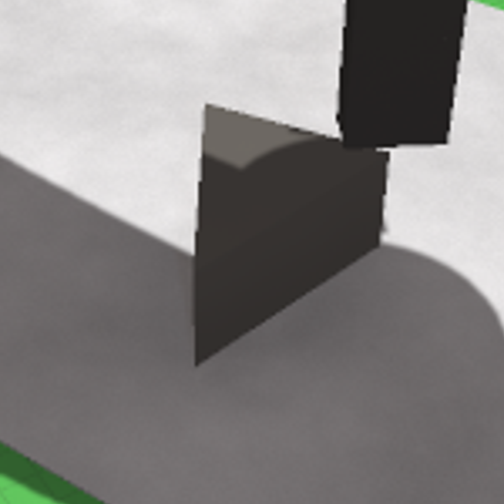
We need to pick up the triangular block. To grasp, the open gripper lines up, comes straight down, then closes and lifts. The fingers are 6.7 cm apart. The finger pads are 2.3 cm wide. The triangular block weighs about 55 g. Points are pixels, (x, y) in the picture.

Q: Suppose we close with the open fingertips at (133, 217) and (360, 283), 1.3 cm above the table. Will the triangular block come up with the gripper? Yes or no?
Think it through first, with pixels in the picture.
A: Way in: clear.
The fingers overlap it by 2.1 cm from their tips.
Width at the pads: 3.8 cm
Once gripped, the pads press on it about 25° from head-on.
Weight: about 55 g
Center of mass: (262, 220), 0.9 cm horizontally from the middle of where it's gripped
The pads can hold that.
Answer: Yes
